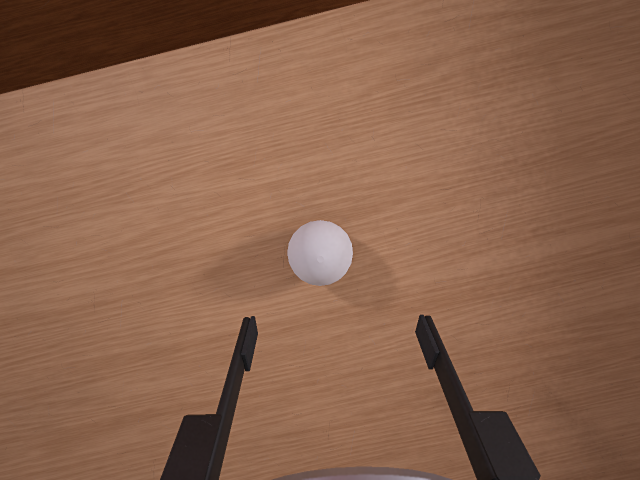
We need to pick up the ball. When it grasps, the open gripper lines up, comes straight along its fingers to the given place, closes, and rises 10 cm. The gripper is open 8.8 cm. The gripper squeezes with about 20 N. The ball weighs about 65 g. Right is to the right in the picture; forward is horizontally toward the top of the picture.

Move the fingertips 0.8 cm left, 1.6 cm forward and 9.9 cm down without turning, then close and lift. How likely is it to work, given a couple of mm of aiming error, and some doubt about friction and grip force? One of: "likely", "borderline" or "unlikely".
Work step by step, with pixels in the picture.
Open fingertips: (270, 260) and (369, 259)
Their height above the table: 3.6 cm
Way in: clear.
The fingers overlap it by 2.1 cm from their tips.
Width at the pads: 5.6 cm
Once gripped, the pads press on it about 15° from head-on.
Weight: about 65 g
Center of mass: (320, 252)
The pads can hold that.
Answer: likely

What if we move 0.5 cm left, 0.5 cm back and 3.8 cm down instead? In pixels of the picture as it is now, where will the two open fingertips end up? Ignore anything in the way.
(261, 307) and (389, 306)

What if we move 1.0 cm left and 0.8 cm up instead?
(234, 331) and (402, 329)
